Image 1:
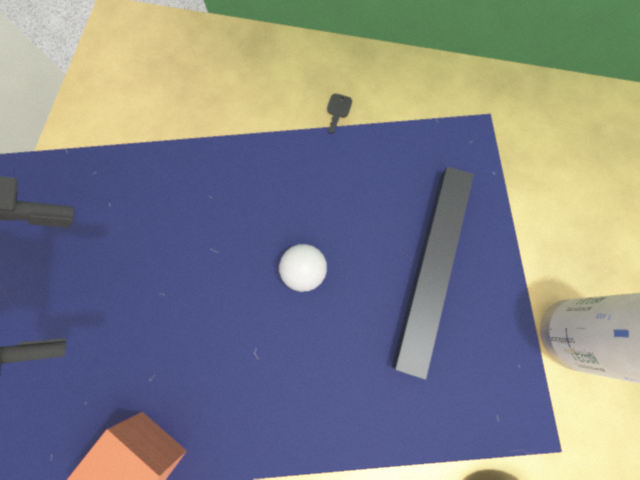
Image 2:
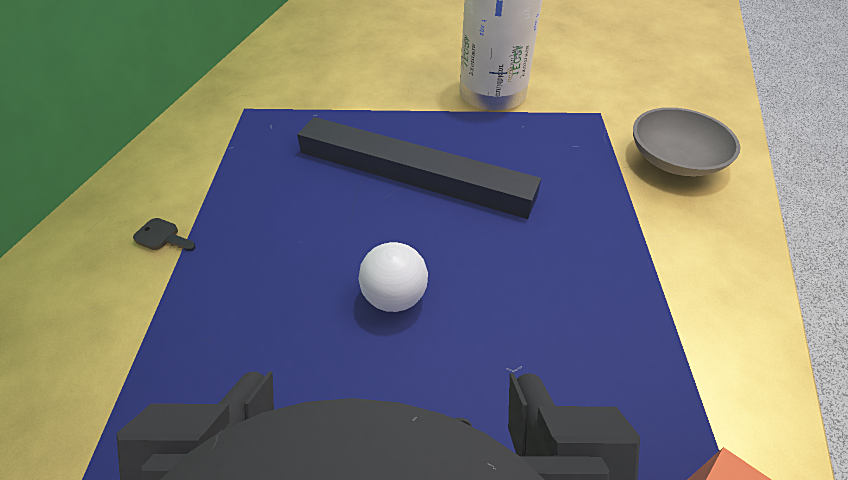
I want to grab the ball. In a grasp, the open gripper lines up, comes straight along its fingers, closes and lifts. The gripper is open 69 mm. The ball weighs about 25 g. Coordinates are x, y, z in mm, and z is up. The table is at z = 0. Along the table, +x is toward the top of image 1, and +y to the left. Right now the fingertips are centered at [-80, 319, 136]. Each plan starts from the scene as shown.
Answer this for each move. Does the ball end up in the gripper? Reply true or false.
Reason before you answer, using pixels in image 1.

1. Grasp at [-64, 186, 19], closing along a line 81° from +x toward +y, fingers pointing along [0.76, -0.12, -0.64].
Open fingertips: [265, 269] and [338, 281]
Their height above the table: 19 mm
Way in: clear.
The fingers overlap it by 18 mm from their tips.
Width at the pads: 41 mm
Once gripped, the pads press on it about 10° from head-on.
Weight: about 25 g
Center of mass: [303, 267]
The pads can hold that.
Answer: true

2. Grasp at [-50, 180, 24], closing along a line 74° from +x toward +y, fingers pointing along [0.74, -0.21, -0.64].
Open fingertips: [272, 250] and [344, 270]
Their height above the table: 24 mm
Way in: clear.
The fingers overlap it by 25 mm from their tips.
Width at the pads: 42 mm
Once gripped, the pads press on it head-on.
Weight: about 25 g
Center of mass: [303, 267]
The pads can hold that.
Answer: true

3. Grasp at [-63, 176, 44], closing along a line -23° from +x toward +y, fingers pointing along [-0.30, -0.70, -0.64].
Open fingertips: [295, 309] and [327, 235]
Their height above the table: 44 mm
Way in: clear.
The fingers overlap it by 9 mm from their tips.
They meet a corner or a slope.
That's too steep for friction to hold.
Answer: false

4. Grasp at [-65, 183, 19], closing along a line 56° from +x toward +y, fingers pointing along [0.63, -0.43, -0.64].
Open fingertips: [274, 257] and [336, 298]
Their height above the table: 19 mm
Way in: clear.
The fingers overlap it by 18 mm from their tips.
Width at the pads: 41 mm
Once gripped, the pads press on it about 10° from head-on.
Weight: about 25 g
Center of mass: [303, 267]
The pads can hold that.
Answer: true

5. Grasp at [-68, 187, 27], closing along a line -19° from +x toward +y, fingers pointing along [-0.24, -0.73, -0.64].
Open fingertips: [286, 316] and [312, 244]
Their height above the table: 27 mm
Way in: clear.
The fingers overlap it by 19 mm from their tips.
Width at the pads: 41 mm
Once gripped, the pads press on it about 10° from head-on.
Weight: about 25 g
Center of mass: [303, 267]
The pads can hold that.
Answer: true
